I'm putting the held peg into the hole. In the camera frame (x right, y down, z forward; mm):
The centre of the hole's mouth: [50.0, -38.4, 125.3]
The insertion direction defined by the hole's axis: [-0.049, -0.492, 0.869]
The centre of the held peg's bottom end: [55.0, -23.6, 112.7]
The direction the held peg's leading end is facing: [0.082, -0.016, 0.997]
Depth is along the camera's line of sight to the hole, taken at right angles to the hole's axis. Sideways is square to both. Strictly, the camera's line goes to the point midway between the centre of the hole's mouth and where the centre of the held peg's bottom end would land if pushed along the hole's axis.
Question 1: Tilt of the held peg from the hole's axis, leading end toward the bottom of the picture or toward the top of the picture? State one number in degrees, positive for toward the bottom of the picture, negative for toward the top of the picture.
21.1
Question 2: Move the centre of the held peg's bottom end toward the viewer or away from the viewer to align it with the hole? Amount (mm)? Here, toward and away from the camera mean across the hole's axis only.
toward, 6.9 mm
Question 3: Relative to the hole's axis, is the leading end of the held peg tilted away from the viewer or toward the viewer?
away
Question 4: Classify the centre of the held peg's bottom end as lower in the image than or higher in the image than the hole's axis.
lower
